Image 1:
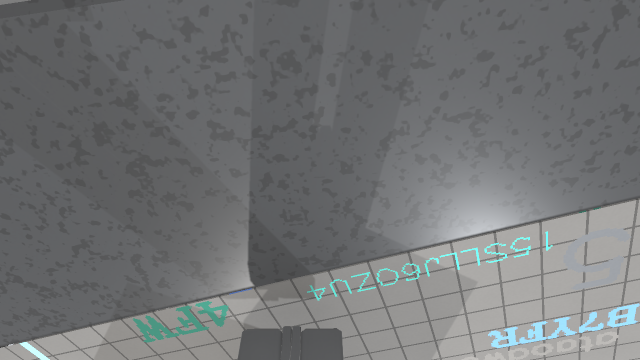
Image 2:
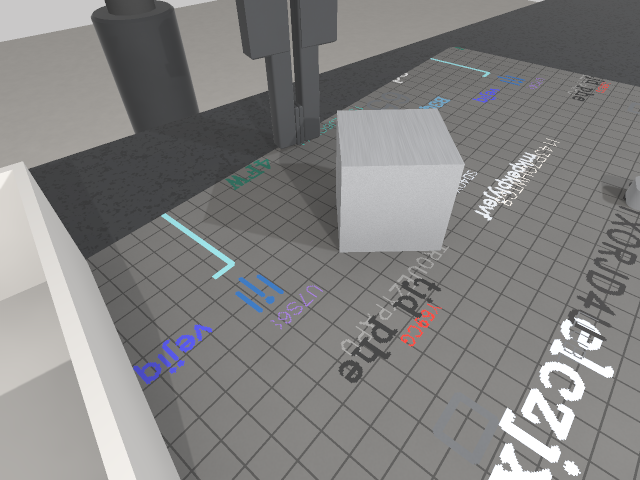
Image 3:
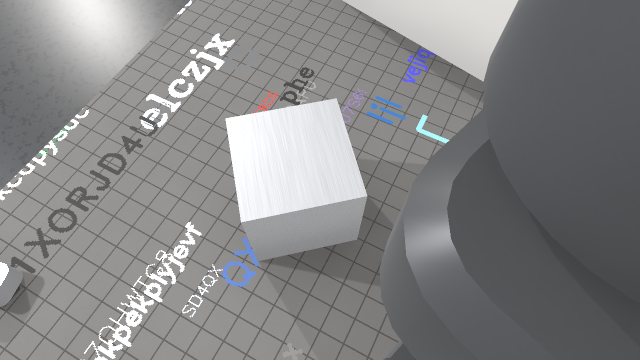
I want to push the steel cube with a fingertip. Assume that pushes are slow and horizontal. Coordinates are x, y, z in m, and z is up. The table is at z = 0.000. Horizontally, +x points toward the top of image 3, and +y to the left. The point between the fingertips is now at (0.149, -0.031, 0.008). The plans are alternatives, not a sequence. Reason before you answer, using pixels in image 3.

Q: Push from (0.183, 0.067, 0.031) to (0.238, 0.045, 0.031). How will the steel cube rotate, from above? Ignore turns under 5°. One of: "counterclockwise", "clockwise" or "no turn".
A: Center of mass: (295, 183)
Path: (204, 220) to (265, 114)
Looking along the push, its line passes 0.027 m left of the center of mass.
Pushing on the left turns it clockwise.
Answer: clockwise

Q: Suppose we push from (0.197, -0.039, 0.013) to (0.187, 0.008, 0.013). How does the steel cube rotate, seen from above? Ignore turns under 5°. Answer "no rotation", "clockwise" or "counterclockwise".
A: Center of mass: (295, 183)
Path: (442, 208) to (343, 227)
Looking along the push, its line passes 0.021 m left of the center of mass.
Pushing on the left turns it clockwise.
Answer: clockwise

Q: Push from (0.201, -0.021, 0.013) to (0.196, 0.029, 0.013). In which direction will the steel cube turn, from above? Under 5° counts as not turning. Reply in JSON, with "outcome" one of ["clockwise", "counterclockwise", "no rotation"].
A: Center of mass: (295, 183)
Path: (405, 200) to (299, 210)
Looking along the push, its line passes 0.009 m left of the center of mass.
Pushing on the left turns it clockwise.
Answer: {"outcome": "clockwise"}
